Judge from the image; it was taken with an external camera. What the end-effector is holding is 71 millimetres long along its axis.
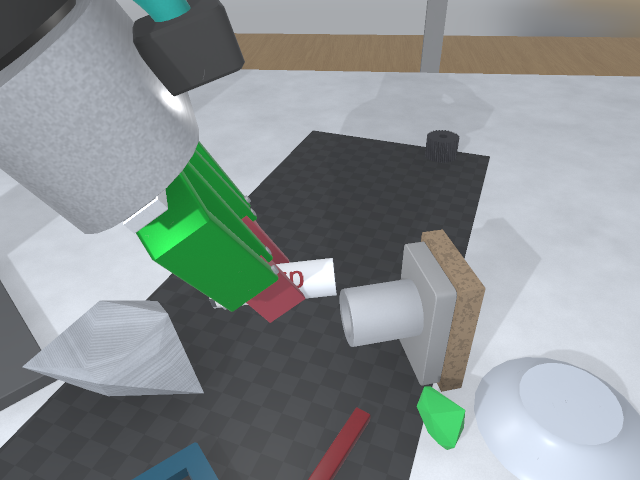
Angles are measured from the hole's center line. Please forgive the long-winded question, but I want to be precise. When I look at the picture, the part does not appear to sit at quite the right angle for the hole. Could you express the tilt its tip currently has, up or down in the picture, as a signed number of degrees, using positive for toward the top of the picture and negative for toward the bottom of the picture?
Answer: -3°
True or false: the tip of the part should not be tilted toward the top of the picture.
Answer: False
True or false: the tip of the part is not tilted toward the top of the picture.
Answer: True
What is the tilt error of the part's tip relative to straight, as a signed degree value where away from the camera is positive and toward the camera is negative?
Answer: -11°
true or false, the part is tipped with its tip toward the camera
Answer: true
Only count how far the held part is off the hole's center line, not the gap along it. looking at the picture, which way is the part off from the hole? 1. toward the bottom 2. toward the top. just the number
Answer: 2
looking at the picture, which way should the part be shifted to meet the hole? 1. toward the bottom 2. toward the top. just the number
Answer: 1
